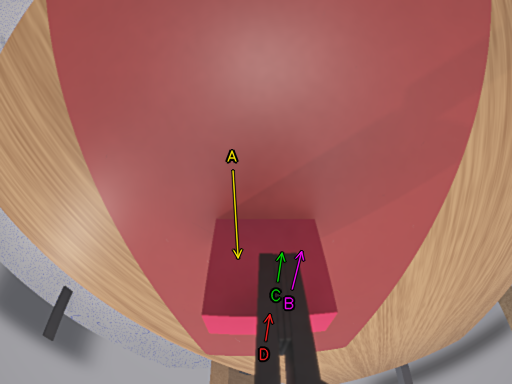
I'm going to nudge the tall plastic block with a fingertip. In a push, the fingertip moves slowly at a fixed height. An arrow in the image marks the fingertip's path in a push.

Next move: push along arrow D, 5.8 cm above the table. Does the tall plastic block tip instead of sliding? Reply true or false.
true
